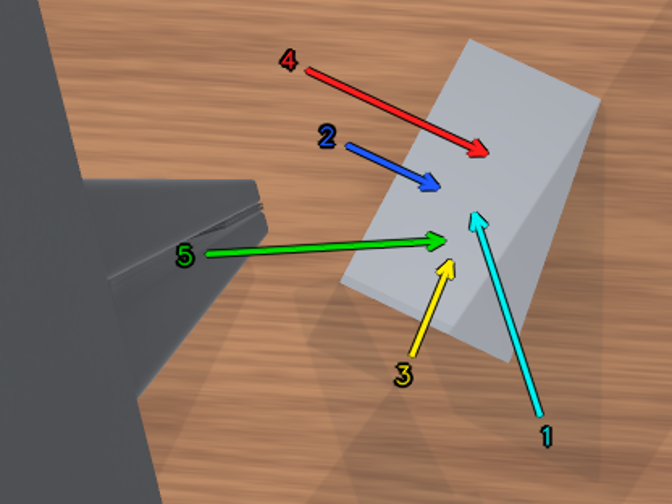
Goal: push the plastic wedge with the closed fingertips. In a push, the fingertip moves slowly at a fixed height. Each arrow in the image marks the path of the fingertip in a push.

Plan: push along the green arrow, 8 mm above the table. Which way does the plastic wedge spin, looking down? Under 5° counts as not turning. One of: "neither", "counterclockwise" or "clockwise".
counterclockwise
